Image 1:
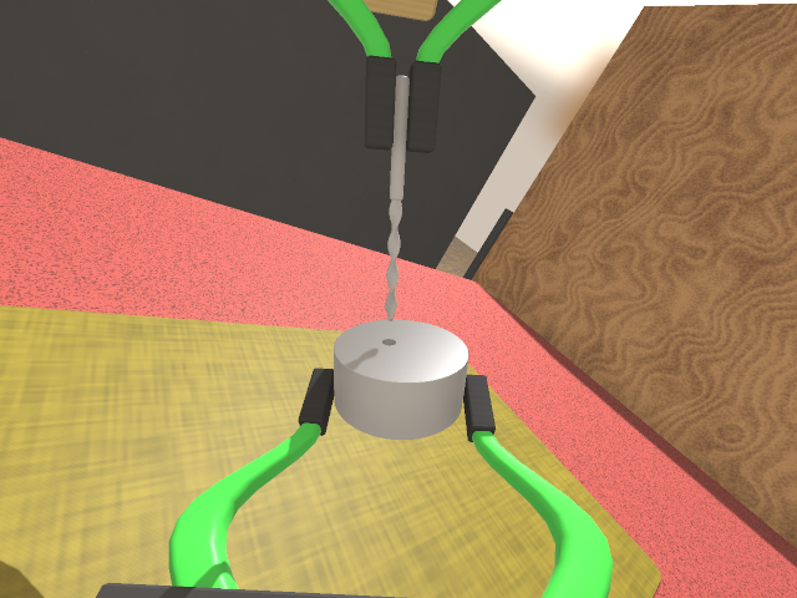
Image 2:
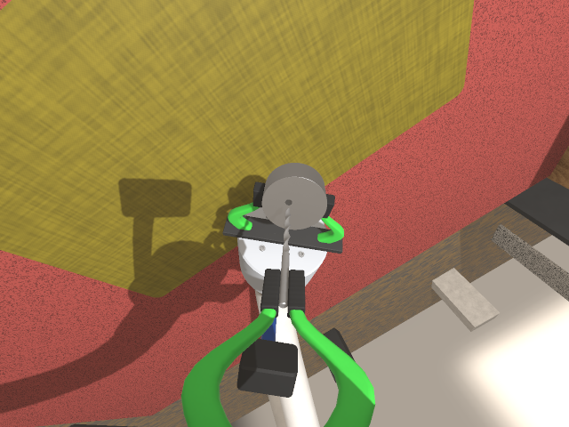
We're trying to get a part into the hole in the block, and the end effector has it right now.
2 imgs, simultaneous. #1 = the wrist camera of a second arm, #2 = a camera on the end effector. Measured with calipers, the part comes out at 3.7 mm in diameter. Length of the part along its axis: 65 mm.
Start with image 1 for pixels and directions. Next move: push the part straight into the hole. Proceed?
Yes. It's lined up and straight, so slide it straight in.
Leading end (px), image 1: (390, 319)
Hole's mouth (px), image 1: (389, 342)
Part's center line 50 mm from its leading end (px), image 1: (399, 142)
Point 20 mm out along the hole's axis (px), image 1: (392, 281)
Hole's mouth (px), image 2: (288, 202)
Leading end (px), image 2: (288, 210)
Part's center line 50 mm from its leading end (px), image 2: (284, 276)
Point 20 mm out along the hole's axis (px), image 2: (287, 222)
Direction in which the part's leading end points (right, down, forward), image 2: [0.03, -0.62, 0.78]
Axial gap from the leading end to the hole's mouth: 8.0 mm
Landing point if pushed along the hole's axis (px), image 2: (288, 202)
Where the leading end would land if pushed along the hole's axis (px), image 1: (389, 342)
